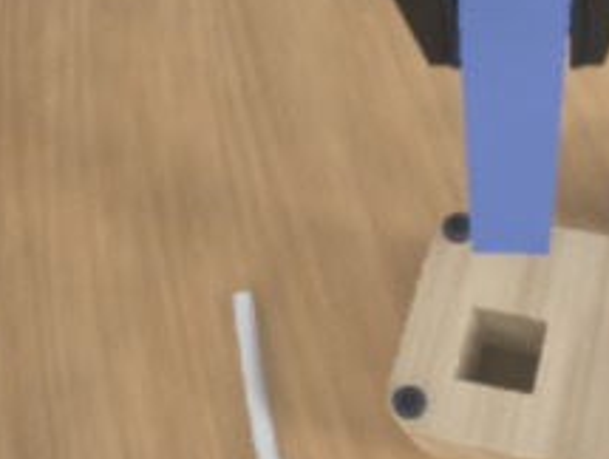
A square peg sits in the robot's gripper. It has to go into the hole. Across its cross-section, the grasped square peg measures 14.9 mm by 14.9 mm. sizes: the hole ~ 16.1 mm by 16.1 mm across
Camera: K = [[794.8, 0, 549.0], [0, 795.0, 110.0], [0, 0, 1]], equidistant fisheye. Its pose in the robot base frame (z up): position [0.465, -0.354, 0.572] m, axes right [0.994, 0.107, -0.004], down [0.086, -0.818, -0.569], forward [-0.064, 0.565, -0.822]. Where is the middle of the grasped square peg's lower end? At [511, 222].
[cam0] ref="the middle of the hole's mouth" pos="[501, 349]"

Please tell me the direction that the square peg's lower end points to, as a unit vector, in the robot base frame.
[-0.03, -0.14, -0.99]
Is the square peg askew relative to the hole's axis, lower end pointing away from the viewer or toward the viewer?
toward
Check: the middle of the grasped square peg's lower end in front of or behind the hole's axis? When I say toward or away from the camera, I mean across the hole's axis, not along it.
behind
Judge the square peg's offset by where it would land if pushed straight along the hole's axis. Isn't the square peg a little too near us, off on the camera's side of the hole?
No
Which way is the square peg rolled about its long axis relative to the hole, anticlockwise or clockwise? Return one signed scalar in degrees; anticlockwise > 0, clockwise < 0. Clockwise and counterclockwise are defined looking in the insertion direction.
11
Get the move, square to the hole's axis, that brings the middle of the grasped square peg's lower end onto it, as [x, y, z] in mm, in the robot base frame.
[0.1, -21.8, 0.0]
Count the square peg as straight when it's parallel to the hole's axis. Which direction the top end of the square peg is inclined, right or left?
It is inclined to the right.
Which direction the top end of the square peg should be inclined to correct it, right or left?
It should be inclined to the left.
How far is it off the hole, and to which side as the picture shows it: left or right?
5 mm to the right
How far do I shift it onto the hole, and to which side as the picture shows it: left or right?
5 mm to the left
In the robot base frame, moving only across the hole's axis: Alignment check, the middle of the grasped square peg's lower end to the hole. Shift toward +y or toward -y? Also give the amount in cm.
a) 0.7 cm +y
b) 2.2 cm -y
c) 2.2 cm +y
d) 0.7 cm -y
b
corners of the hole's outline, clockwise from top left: [472, 305], [548, 320], [532, 394], [453, 378]
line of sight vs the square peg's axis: 34°
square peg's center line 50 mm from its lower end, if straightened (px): [496, 65]
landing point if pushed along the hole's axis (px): [514, 252]
